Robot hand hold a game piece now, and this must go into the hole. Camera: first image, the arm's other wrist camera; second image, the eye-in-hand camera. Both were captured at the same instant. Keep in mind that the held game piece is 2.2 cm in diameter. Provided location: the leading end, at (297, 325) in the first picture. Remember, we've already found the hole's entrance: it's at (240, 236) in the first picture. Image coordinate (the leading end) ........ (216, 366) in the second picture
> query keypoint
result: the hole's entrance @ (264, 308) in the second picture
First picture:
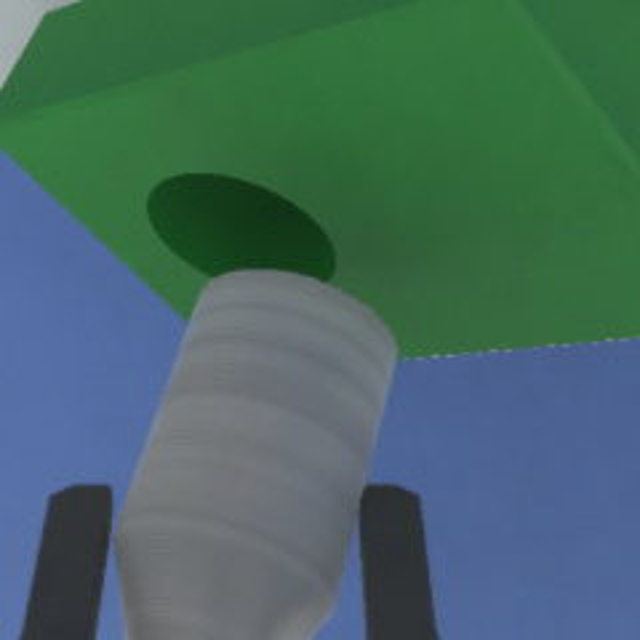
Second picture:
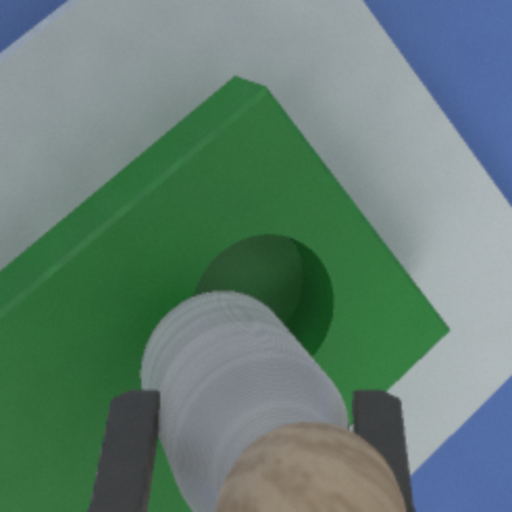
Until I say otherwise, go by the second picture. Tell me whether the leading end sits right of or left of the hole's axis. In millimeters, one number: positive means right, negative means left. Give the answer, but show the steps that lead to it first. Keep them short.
Leading end at (216, 366), hole at (264, 308)
Gap along the axis ≈ 11.1 mm
Pushed straight in, it lands at (198, 341)
Its miss has a component of 65.6 px left
Scale that way ≈ 6.28 px/mm
Offset = 65.6 / 6.28 = 10.4 mm
So: -10.4
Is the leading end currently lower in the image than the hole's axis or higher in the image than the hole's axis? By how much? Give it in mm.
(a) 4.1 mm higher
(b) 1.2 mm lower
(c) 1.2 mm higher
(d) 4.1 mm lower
d
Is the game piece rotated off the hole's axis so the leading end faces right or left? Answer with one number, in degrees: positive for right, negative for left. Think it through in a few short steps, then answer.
Leading end at (216, 366)
30 mm back along its center line: (268, 453)
If it were straight, that would be at (278, 452)
The difference has a component of 10.3 px left
At about 8.19 px/mm, that's 10.3 / 8.19 = 1.3 mm
Its rear end leans asin(1.3 / 30) = 2° that way, so its leading end points right
So: +2
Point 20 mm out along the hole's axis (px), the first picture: (179, 388)
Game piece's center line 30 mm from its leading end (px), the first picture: (213, 603)
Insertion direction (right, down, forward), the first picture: [0.31, -0.70, 0.65]
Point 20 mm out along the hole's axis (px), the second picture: (305, 350)
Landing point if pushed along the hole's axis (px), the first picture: (327, 241)
